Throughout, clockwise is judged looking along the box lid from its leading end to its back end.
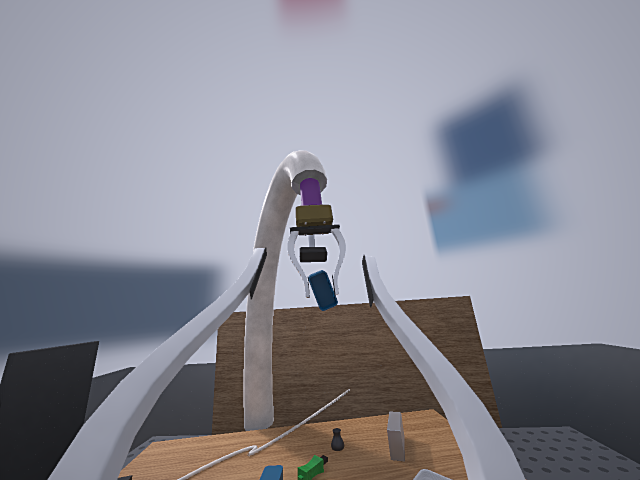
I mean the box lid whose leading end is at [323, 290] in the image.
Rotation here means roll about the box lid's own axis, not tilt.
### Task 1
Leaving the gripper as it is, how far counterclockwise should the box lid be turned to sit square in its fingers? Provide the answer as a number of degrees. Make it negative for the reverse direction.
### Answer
-17.3
